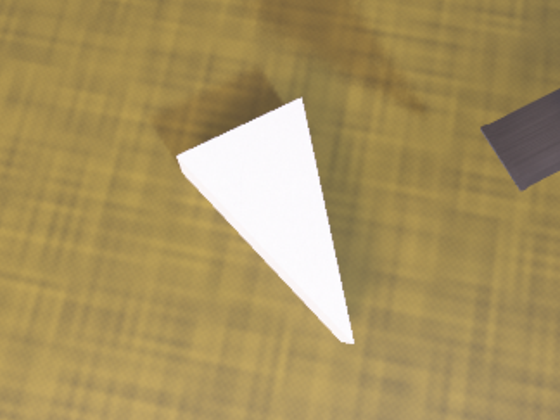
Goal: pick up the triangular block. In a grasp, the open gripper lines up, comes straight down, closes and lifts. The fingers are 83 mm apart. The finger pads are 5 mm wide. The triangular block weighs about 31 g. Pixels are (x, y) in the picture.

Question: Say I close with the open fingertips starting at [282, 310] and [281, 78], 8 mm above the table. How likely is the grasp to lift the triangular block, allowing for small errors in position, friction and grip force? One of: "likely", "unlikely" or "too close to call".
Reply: too close to call
